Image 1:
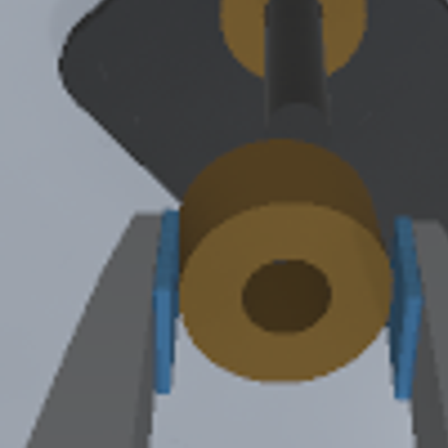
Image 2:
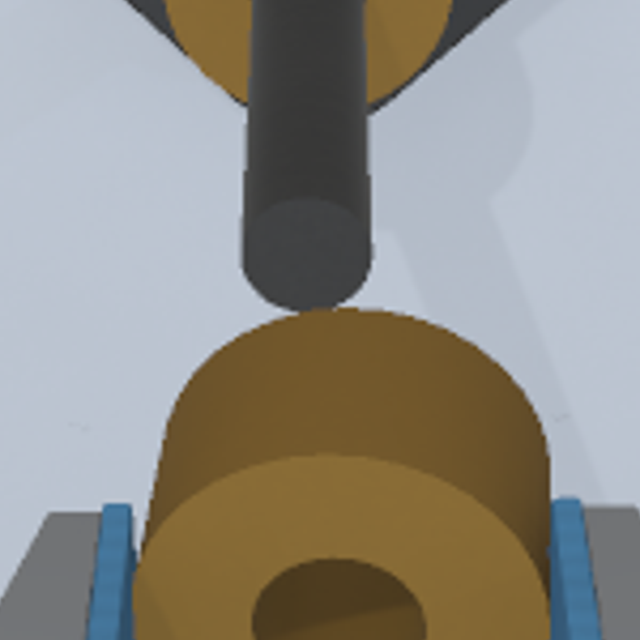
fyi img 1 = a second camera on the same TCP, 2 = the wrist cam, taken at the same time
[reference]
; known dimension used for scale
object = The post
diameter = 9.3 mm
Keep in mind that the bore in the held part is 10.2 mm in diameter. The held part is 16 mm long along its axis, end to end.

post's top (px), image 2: (306, 256)
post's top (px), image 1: (298, 133)
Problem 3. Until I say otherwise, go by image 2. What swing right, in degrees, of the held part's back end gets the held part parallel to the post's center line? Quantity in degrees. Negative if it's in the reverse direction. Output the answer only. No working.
4
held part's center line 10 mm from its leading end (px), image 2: (345, 568)
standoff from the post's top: 26.3 mm
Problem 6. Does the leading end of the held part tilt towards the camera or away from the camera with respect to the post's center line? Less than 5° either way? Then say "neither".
neither
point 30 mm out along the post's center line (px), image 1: (302, 243)
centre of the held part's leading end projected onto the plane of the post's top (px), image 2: (351, 255)
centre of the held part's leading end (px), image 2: (355, 471)
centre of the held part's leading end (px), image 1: (276, 227)
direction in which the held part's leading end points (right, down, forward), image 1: [-0.07, -0.53, 0.85]
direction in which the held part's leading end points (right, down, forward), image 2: [0.08, -0.62, 0.78]
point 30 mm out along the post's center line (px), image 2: (304, 507)
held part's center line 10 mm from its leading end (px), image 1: (282, 270)
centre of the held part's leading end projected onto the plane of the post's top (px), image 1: (275, 132)
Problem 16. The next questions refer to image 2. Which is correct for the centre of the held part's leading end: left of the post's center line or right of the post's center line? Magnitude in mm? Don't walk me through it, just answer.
3.2 mm right
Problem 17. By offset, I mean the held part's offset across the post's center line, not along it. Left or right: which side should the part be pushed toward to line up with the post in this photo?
left
